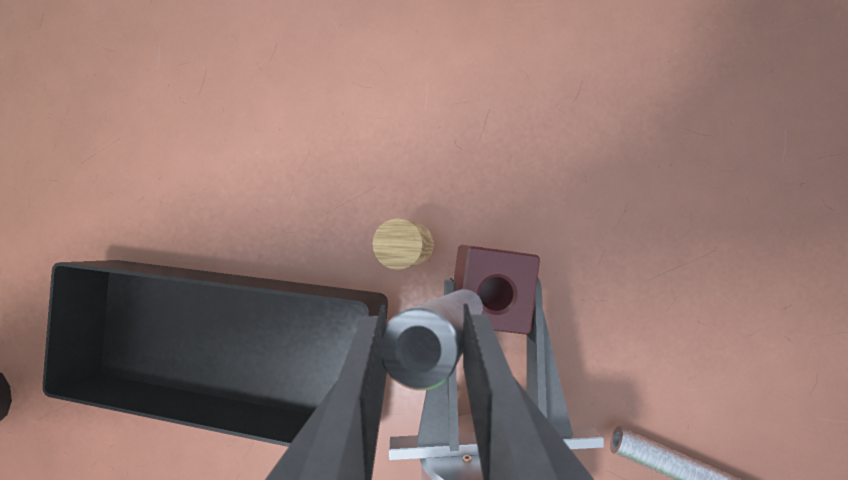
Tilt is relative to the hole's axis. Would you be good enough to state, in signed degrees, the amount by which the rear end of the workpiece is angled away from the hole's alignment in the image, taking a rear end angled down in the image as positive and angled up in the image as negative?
-6°
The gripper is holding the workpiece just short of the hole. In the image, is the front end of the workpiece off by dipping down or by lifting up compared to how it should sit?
down
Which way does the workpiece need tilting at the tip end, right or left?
Left
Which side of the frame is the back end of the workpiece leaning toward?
Left
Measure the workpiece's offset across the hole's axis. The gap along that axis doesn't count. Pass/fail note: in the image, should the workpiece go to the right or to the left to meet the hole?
To the right
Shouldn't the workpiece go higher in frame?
Yes
